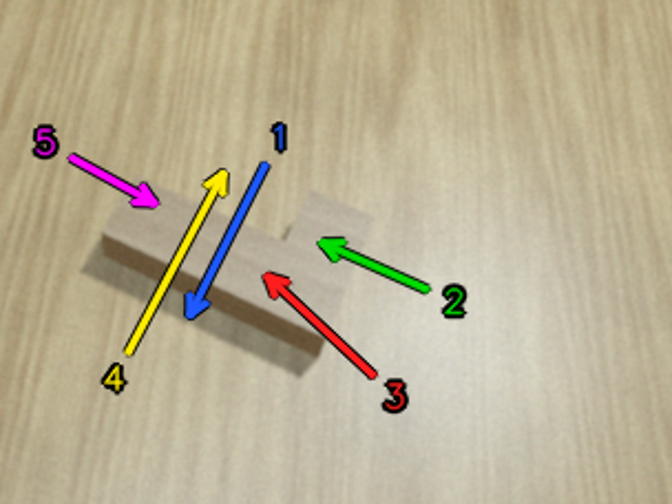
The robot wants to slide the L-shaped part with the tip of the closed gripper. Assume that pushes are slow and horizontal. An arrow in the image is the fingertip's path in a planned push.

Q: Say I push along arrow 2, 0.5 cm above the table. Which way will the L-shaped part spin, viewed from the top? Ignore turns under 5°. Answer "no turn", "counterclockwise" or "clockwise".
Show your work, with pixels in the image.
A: The push goes from (426, 289) to (323, 243).
In the image, it goes mostly left.
The center of mass is at (247, 258). Projected to the push's height, it's at (246, 264).
The push's line passes above the center of mass.
Pushing left, above the center of mass, turns it counterclockwise.
Answer: counterclockwise
